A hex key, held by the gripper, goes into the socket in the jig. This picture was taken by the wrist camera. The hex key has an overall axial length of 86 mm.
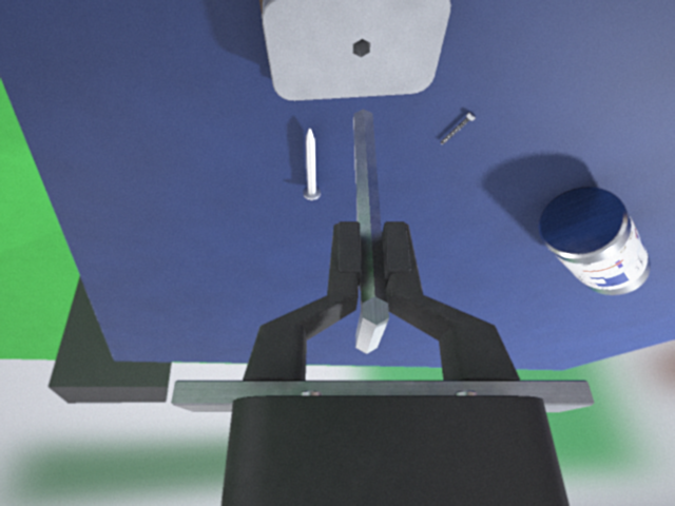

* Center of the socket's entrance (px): [361, 48]
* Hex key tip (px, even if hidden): [362, 116]
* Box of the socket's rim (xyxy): [352, 38, 370, 57]
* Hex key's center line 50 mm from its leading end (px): [368, 224]
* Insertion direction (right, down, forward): [-0.06, -0.87, 0.50]
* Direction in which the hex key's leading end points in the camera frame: [0.00, -0.88, 0.48]
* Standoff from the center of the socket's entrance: 42.7 mm
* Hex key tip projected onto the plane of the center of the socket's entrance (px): [352, 50]
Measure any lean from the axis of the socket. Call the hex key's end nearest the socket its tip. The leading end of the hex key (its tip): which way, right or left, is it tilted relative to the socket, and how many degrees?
Right, 3.8°
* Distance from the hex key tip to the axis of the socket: 4.0 mm
